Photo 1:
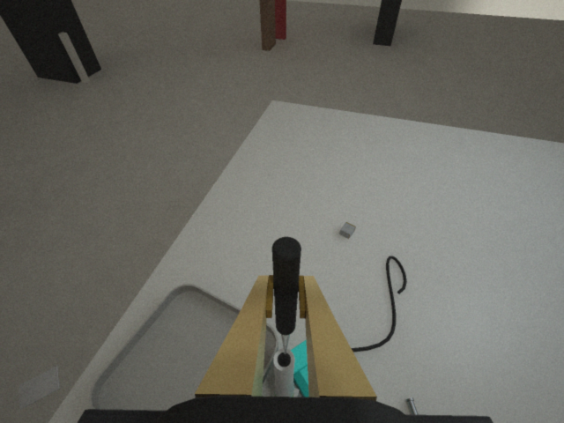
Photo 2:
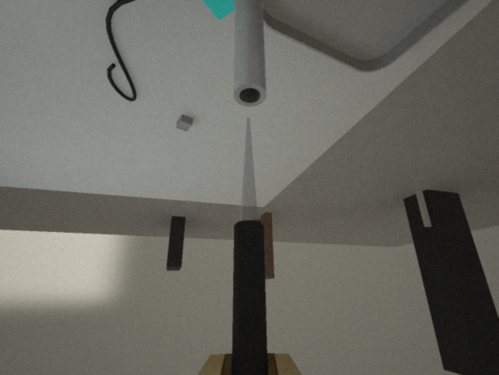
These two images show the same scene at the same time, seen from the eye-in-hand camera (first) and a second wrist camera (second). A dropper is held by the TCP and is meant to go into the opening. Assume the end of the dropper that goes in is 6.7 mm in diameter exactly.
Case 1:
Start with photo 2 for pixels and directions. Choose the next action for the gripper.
It's lined up and straight, so push it straight in.
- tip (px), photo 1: (285, 353)
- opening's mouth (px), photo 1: (284, 359)
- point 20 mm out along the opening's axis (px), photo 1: (284, 350)
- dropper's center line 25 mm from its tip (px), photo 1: (285, 339)
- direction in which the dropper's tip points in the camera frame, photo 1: [0.00, 0.68, 0.74]
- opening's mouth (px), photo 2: (249, 95)
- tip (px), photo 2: (248, 118)
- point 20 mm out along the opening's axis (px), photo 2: (250, 133)
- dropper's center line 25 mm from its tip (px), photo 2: (248, 170)
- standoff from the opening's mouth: 12.2 mm
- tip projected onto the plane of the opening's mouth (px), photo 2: (248, 96)
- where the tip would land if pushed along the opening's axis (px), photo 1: (285, 358)
